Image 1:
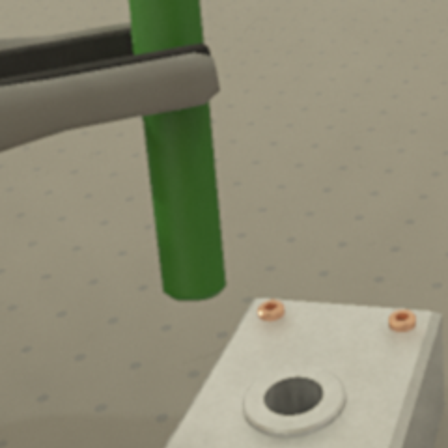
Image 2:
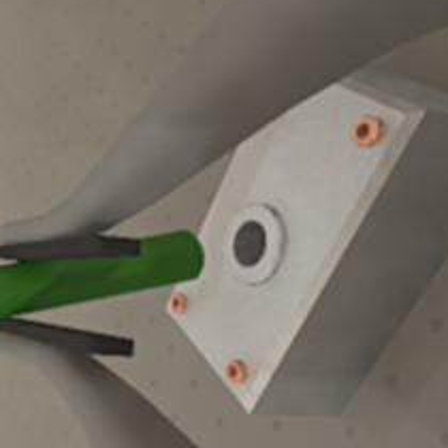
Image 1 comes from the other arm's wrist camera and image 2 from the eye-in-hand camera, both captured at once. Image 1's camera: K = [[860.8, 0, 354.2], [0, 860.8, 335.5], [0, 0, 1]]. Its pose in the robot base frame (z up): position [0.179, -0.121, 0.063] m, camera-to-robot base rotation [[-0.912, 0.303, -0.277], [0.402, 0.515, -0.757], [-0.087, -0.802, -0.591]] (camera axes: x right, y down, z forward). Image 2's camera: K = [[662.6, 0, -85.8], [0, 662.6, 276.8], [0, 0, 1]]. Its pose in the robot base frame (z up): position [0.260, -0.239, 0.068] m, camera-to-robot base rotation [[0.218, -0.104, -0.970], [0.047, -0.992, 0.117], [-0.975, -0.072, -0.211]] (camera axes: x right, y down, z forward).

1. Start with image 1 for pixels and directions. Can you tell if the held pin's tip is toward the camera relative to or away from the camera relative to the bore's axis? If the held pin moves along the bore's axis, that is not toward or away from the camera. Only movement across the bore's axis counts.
away
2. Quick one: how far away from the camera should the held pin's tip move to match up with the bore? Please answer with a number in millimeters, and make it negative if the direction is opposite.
-3
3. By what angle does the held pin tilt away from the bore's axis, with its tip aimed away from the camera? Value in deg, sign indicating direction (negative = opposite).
-16
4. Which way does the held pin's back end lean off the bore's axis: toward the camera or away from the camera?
away
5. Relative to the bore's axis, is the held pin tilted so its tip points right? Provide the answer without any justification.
no
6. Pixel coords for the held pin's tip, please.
(195, 294)
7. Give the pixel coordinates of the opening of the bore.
(293, 395)
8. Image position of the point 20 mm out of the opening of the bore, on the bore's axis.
(274, 281)
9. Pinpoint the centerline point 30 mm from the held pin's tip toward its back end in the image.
(171, 61)
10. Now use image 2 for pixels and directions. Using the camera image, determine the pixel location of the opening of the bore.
(249, 244)
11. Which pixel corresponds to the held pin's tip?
(193, 253)
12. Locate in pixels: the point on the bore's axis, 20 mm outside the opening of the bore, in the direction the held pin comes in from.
(152, 234)
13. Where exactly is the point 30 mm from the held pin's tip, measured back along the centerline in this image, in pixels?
(17, 288)
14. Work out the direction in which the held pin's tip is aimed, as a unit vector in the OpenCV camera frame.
[0.98, -0.19, 0.08]
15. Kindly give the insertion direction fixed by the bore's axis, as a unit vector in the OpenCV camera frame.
[0.97, 0.07, 0.21]
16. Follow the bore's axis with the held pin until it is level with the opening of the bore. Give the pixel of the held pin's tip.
(290, 262)
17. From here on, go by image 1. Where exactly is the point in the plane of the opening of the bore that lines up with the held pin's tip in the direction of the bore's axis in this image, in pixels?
(220, 399)
